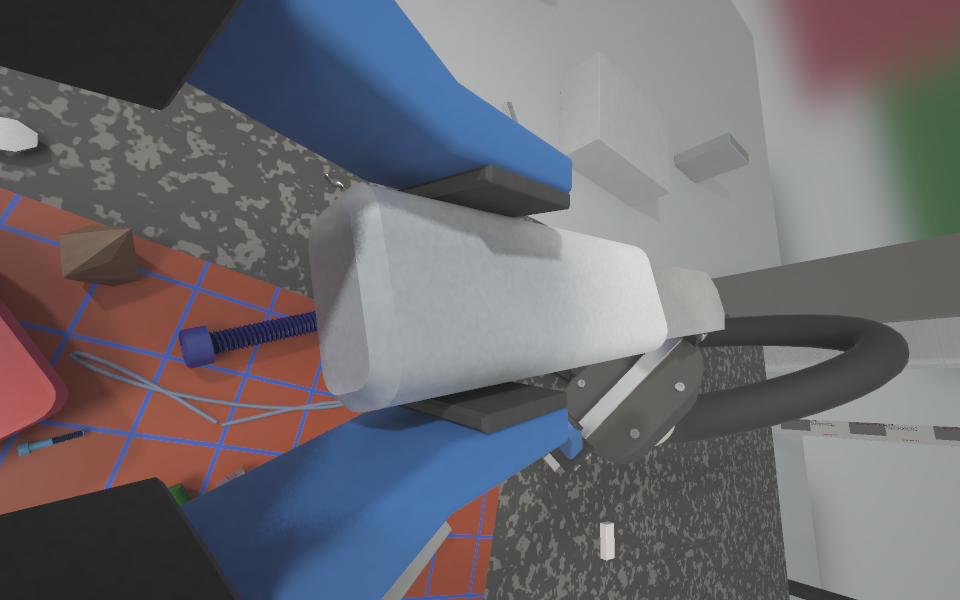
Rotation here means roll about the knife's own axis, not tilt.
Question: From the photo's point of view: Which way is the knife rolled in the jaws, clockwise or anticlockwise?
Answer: anticlockwise
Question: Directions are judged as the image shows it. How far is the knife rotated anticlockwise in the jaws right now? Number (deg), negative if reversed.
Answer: 16
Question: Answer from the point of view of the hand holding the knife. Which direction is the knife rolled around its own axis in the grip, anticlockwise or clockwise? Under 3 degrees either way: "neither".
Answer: anticlockwise
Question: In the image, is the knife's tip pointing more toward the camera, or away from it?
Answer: away
